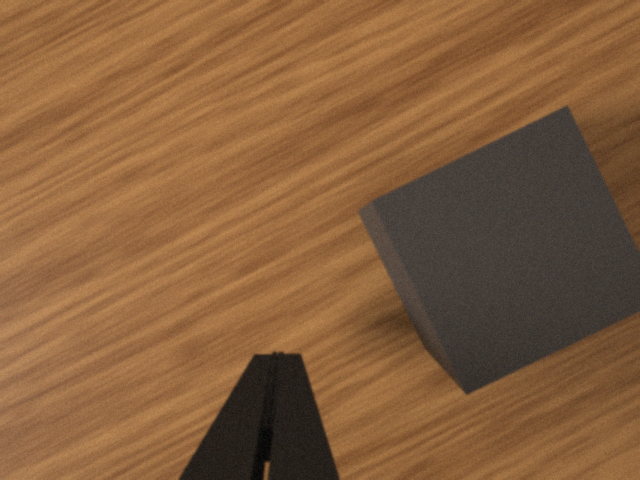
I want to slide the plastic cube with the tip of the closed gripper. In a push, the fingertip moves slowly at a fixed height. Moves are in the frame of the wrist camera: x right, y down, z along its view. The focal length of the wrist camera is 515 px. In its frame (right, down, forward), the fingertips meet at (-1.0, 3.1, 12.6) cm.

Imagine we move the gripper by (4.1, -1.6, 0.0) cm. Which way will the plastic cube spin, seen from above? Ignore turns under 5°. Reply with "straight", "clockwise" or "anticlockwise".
anticlockwise

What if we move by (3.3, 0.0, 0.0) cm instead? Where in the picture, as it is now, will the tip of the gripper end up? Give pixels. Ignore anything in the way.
(413, 367)

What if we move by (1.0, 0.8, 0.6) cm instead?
(319, 391)

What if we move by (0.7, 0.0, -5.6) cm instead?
(299, 469)
